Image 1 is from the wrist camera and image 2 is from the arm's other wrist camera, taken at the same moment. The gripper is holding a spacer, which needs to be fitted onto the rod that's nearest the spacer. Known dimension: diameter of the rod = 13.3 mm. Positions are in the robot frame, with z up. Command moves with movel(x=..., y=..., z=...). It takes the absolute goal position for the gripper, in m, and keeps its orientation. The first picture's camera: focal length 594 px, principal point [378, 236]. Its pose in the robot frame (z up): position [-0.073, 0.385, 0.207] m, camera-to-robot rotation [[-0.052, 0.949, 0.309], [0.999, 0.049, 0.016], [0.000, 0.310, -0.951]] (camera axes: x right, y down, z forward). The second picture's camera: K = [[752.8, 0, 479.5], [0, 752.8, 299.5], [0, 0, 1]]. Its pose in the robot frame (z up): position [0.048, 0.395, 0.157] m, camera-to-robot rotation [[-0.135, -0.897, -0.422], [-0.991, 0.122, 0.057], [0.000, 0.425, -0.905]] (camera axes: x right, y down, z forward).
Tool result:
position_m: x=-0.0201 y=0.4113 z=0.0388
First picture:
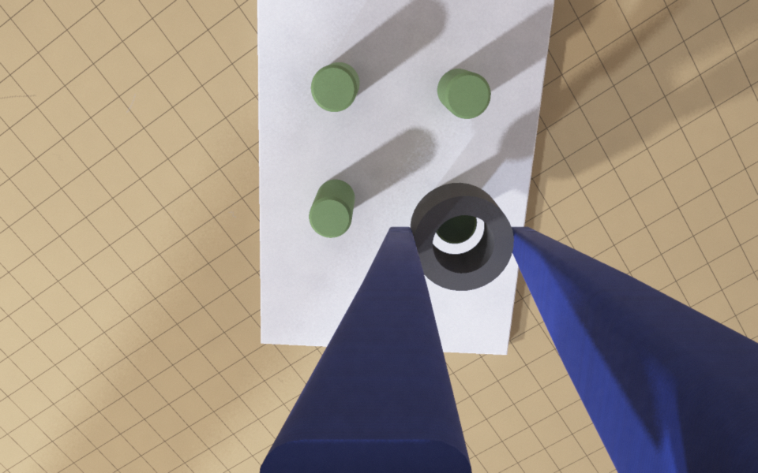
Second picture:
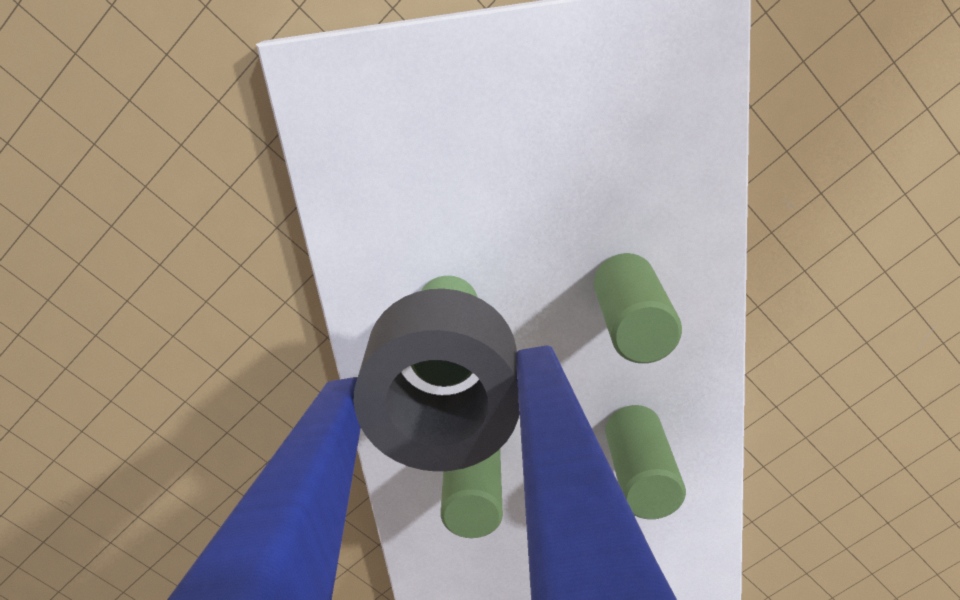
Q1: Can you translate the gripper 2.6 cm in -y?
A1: movel(x=-0.0201, y=0.3853, z=0.0388)
